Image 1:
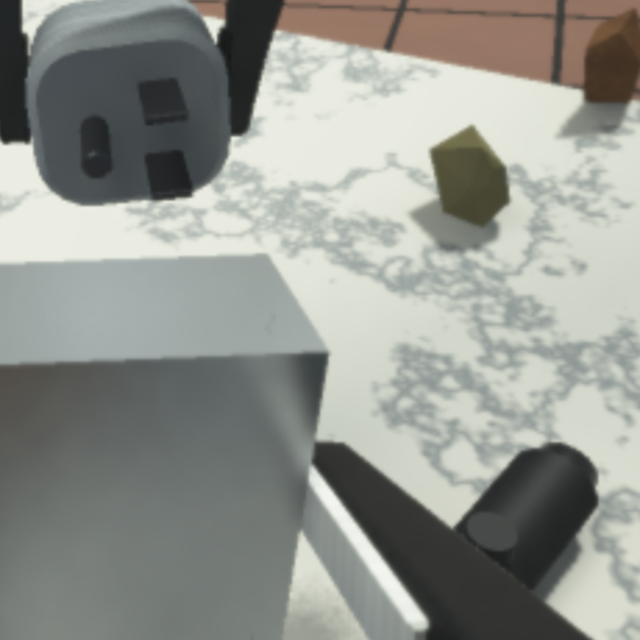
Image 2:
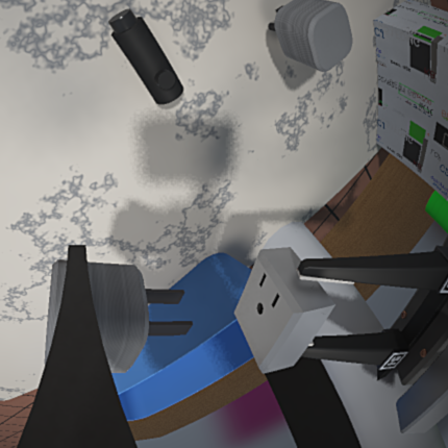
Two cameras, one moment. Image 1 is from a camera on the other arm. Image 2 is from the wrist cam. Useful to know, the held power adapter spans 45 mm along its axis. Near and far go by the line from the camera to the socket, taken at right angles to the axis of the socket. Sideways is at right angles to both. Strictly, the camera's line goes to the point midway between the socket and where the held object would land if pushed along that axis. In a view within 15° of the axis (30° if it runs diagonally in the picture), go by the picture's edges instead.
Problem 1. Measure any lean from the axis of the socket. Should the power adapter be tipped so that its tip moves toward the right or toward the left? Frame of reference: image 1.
Its tip should move toward the right.

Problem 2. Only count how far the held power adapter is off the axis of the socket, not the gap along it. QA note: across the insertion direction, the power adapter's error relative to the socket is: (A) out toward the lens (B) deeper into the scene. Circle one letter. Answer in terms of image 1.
A

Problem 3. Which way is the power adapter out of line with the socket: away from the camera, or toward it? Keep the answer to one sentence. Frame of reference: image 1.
It is out of line toward the camera.

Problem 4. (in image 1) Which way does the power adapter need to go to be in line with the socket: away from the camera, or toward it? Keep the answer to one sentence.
It needs to go away from the camera.

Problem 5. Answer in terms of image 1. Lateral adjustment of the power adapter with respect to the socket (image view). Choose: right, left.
Left

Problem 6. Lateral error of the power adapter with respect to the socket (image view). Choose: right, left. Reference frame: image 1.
Right
